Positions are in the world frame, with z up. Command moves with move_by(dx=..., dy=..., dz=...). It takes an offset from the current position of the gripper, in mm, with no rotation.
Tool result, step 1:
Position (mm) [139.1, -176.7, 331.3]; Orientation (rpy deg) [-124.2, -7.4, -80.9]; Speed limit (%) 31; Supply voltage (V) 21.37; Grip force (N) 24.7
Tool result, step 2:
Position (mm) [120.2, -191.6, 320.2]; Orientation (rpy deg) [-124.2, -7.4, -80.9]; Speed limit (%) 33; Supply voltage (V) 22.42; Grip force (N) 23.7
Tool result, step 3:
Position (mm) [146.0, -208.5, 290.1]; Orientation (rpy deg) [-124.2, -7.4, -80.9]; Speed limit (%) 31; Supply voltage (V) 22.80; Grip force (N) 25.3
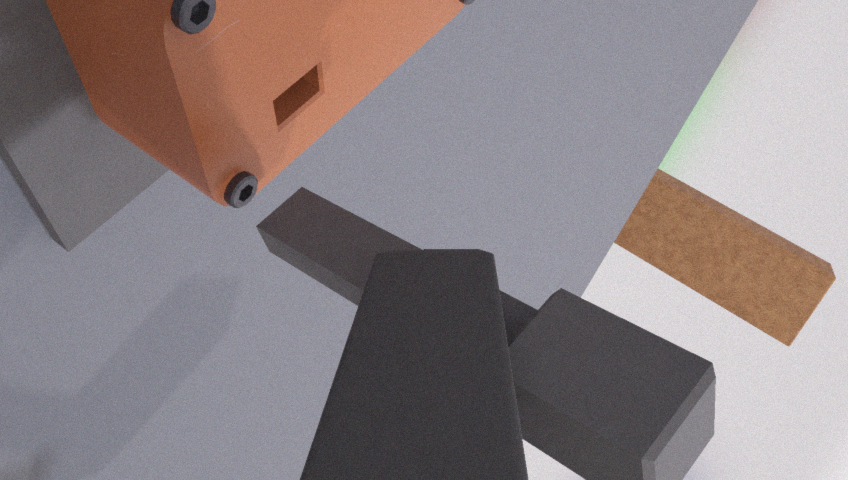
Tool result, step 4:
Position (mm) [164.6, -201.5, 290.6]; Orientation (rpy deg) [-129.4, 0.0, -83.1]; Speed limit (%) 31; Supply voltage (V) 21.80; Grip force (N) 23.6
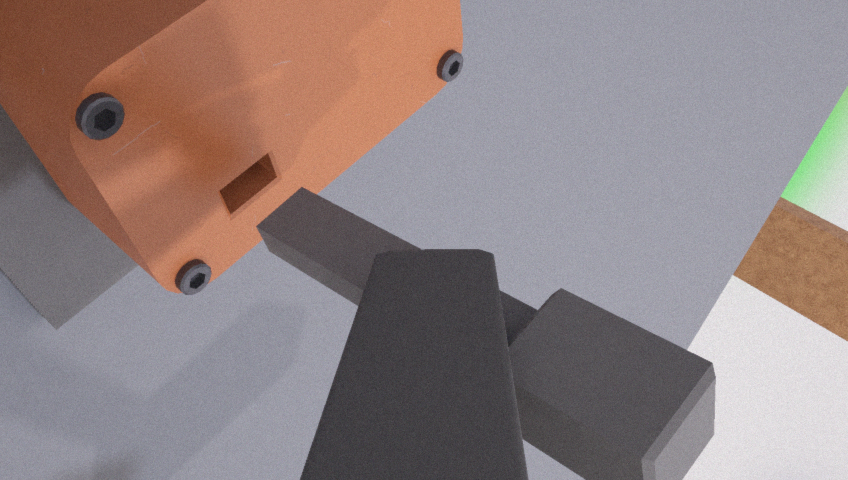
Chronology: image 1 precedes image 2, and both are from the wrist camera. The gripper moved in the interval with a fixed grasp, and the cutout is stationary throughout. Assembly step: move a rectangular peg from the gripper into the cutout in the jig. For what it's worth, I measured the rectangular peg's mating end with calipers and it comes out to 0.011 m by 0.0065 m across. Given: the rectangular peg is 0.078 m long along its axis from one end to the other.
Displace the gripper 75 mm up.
move_by(dx=0.0, dy=0.0, dz=75.0)
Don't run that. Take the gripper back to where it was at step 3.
move_by(dx=-18.6, dy=-7.0, dz=-0.5)
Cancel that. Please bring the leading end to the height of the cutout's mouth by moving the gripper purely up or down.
move_by(dx=0.0, dy=0.0, dz=-9.4)
